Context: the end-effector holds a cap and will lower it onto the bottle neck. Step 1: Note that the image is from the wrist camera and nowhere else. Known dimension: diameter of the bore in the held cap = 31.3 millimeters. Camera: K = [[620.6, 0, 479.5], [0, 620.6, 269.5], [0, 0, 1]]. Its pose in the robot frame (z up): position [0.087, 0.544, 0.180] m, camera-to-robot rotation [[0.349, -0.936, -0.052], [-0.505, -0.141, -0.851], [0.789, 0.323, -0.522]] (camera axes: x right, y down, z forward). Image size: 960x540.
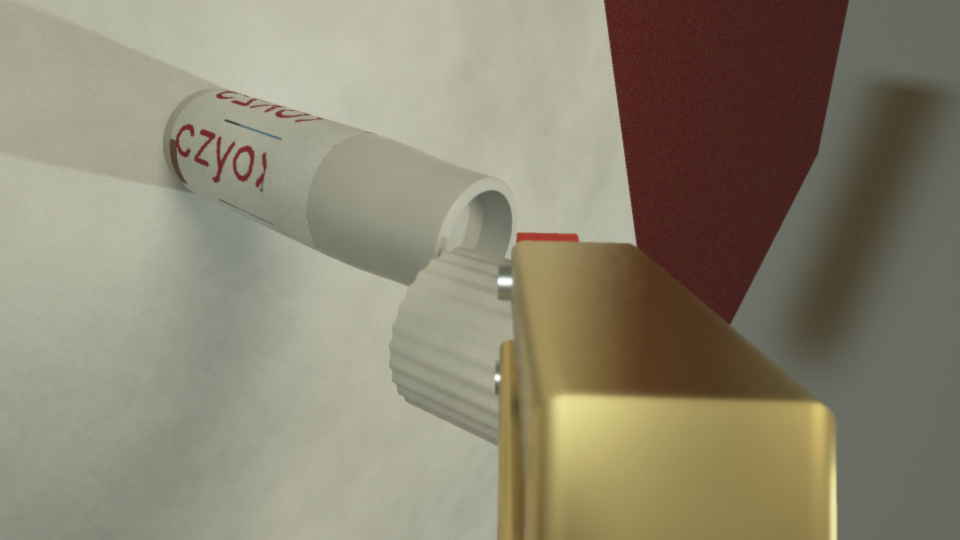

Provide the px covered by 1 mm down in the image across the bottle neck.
4.4
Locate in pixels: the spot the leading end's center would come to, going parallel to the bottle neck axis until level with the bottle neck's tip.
(437, 323)
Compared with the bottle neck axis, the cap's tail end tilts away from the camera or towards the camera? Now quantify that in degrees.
Towards, 3°
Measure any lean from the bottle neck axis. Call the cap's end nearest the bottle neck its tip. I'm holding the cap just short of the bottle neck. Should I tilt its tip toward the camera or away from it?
Toward the camera.
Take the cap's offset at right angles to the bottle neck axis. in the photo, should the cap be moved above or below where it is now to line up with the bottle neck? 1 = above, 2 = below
1
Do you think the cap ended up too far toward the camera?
Yes
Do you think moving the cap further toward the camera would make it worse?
Yes
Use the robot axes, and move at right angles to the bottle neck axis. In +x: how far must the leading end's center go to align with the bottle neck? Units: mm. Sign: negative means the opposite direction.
19
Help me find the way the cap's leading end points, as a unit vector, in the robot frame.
[-0.09, -0.04, -1.00]
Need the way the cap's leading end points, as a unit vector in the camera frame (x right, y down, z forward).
[-0.80, -0.23, 0.56]
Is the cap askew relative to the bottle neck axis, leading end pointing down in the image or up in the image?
Down
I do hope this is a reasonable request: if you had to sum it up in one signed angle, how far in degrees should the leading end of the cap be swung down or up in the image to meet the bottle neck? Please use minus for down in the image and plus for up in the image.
+5°
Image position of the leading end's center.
(447, 327)
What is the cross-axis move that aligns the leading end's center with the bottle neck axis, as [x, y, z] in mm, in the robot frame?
[19.4, -4.9, 0.0]
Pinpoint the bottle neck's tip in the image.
(480, 244)
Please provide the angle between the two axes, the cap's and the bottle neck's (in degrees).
5°
